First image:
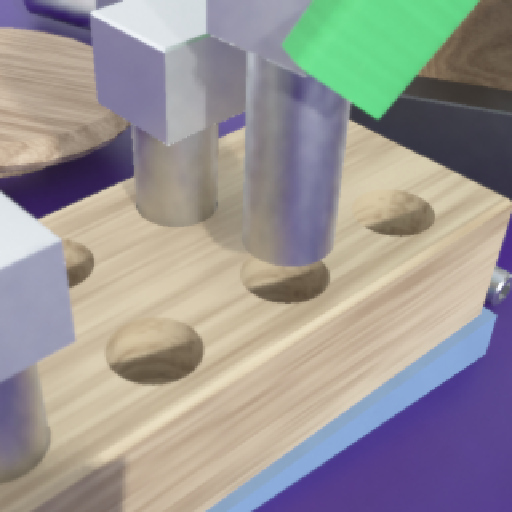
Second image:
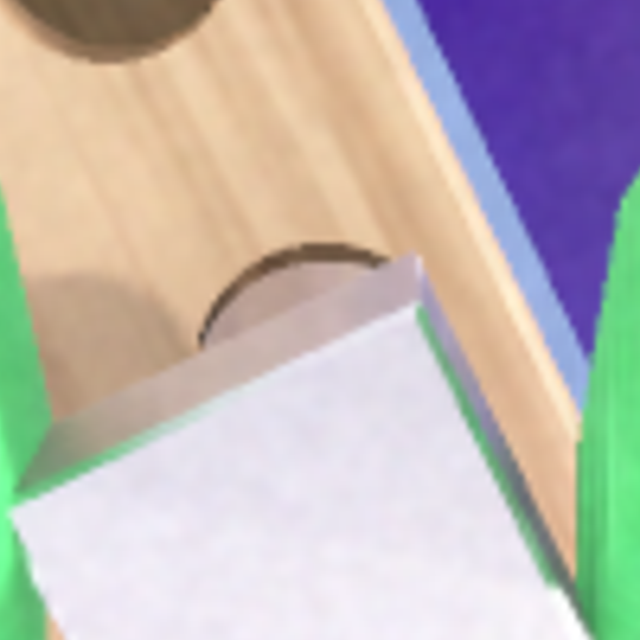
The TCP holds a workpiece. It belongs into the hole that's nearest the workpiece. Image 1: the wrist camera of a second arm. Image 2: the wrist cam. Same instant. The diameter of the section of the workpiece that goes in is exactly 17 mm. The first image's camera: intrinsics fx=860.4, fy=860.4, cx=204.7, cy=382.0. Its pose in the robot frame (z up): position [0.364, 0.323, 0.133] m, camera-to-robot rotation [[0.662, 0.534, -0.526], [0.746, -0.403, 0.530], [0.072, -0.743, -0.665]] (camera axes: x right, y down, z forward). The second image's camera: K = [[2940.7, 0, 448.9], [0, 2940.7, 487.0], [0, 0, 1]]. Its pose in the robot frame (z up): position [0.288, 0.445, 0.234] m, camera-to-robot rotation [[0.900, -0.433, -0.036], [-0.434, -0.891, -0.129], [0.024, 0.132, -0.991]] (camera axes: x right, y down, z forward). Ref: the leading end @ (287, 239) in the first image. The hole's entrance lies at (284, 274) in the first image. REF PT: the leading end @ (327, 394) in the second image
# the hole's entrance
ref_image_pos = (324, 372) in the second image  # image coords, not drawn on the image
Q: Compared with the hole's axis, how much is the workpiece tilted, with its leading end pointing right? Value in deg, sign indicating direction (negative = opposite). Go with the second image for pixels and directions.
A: 2
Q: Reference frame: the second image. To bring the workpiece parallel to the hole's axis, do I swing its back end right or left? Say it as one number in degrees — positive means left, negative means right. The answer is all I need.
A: -2
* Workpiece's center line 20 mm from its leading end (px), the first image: (295, 139)
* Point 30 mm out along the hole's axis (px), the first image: (297, 131)
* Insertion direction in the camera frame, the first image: [-0.01, 0.70, 0.71]
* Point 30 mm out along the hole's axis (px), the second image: (336, 463)
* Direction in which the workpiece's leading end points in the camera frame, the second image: [-0.03, -0.21, 0.98]
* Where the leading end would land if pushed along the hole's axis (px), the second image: (325, 372)
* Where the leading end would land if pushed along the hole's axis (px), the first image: (284, 274)
